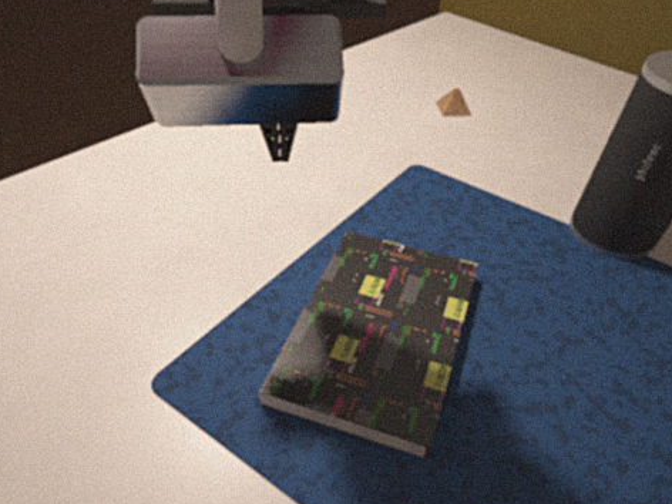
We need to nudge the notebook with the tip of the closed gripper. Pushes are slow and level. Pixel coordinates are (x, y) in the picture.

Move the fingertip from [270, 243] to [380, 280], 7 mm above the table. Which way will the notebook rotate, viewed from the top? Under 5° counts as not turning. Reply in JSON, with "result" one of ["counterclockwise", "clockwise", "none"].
{"result": "clockwise"}
